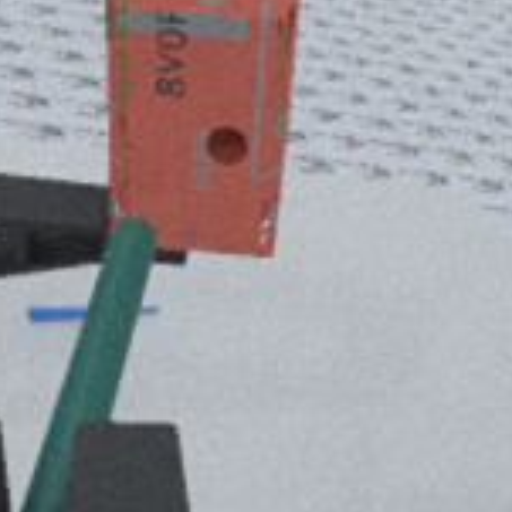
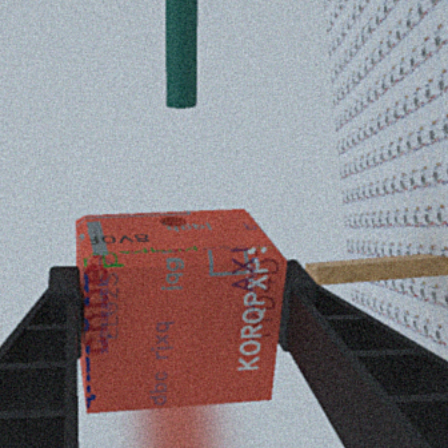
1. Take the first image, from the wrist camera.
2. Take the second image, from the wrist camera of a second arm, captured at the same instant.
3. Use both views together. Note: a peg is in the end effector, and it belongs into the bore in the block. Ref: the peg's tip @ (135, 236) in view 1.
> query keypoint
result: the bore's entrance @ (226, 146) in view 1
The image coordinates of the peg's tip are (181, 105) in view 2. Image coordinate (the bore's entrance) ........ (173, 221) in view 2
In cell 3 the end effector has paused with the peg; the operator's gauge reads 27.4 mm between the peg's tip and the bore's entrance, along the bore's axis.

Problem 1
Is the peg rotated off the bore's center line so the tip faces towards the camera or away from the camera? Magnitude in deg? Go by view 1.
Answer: 2.2° away
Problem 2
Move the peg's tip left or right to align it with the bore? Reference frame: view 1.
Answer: Right
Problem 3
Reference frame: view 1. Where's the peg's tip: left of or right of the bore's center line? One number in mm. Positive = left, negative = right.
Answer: 8.9
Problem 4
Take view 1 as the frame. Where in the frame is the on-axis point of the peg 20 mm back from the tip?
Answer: (108, 326)
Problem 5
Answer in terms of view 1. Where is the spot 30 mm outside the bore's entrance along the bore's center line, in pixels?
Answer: (202, 262)
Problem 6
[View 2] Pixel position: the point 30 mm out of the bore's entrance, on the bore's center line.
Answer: (178, 82)
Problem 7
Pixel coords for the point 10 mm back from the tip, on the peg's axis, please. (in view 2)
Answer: (181, 51)
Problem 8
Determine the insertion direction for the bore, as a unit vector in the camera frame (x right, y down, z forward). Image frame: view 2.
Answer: [0.00, 0.92, 0.39]
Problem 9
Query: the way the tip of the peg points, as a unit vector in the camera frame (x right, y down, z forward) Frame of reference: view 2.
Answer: [0.03, 0.92, 0.39]
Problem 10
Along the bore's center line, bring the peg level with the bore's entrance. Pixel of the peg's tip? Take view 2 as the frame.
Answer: (176, 237)
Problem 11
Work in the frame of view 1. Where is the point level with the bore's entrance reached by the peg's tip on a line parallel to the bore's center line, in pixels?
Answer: (165, 133)
